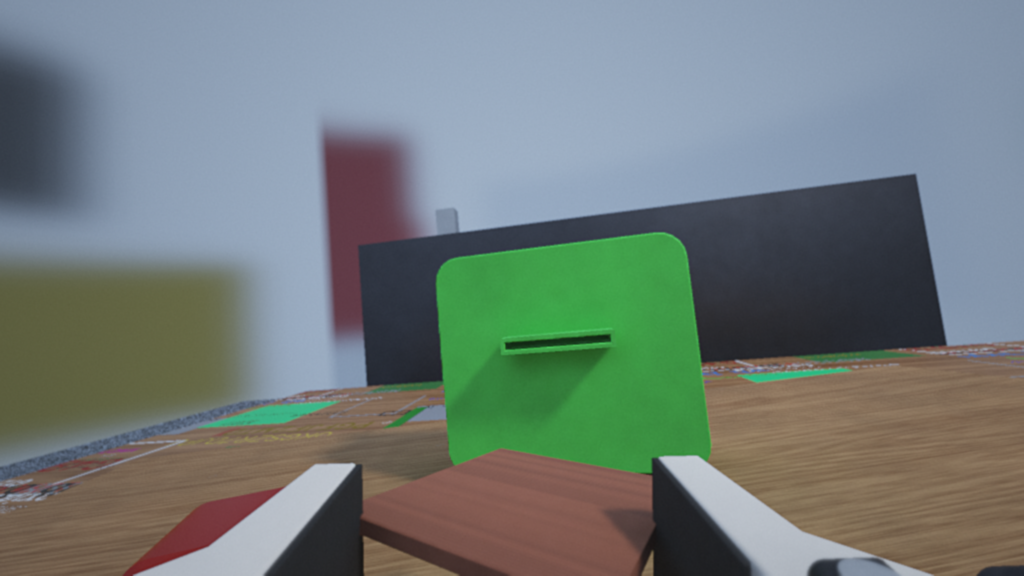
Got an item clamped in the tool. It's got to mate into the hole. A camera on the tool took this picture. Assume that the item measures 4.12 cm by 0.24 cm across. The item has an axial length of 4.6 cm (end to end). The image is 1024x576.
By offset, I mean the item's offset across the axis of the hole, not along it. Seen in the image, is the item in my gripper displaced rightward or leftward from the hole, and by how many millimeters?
Rightward, 9.6 mm
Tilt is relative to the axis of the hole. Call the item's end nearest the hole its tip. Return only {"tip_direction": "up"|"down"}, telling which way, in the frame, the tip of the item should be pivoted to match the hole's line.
{"tip_direction": "up"}
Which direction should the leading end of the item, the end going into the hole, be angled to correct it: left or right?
left
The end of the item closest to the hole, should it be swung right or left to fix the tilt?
It should be swung left.
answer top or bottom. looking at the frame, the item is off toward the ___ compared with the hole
bottom
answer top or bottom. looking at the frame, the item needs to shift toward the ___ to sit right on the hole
top
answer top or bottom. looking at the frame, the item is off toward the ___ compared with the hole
bottom
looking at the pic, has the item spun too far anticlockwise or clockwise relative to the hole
clockwise
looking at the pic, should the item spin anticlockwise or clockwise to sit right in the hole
anticlockwise
